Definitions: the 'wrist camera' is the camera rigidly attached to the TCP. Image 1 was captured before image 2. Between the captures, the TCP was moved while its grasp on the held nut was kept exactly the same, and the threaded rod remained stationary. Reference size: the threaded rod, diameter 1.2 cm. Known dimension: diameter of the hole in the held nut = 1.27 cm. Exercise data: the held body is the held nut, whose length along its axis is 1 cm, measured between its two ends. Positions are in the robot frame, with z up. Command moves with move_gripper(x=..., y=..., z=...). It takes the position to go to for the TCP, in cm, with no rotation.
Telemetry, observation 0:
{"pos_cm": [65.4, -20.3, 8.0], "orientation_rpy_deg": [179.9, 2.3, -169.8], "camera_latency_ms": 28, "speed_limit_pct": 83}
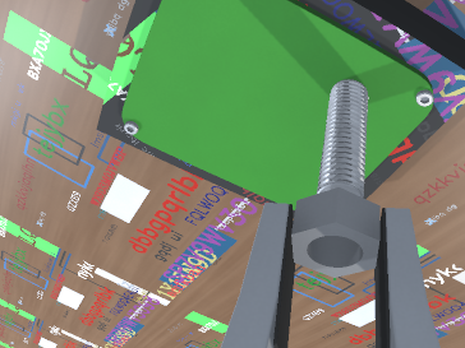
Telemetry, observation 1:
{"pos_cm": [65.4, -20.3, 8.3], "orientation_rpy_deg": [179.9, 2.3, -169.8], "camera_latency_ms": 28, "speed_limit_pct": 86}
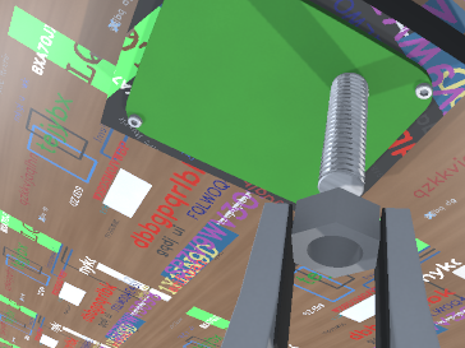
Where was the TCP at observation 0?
[65.4, -20.3, 8.0]
